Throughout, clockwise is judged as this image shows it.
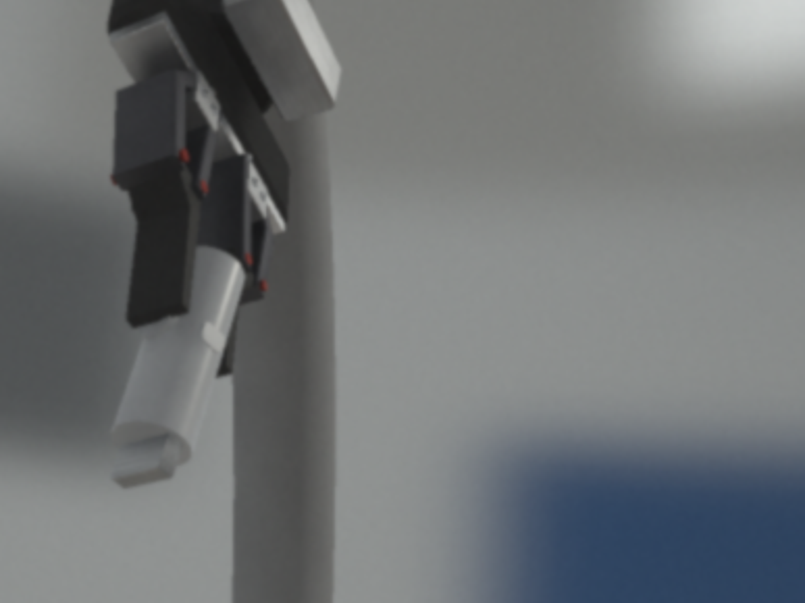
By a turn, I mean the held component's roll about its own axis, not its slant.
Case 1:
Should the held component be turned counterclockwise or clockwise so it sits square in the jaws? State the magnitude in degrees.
clockwise, 14°
